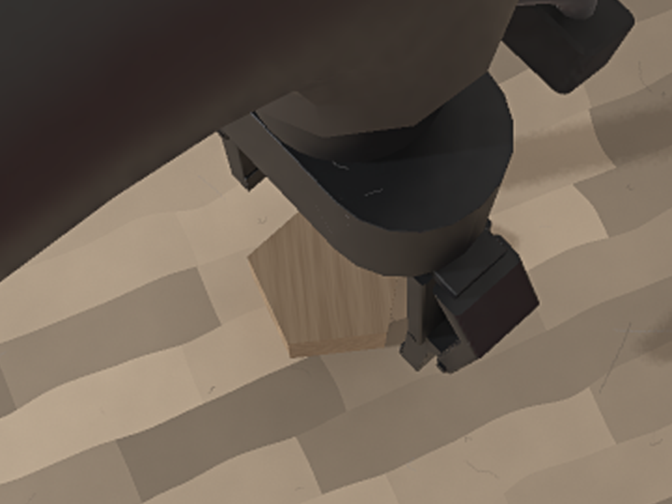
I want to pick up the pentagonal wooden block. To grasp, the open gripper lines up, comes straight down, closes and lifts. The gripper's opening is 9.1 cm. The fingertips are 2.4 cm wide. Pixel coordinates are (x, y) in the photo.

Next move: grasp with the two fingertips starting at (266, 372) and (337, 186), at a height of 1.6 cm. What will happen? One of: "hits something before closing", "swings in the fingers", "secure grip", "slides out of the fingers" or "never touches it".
secure grip
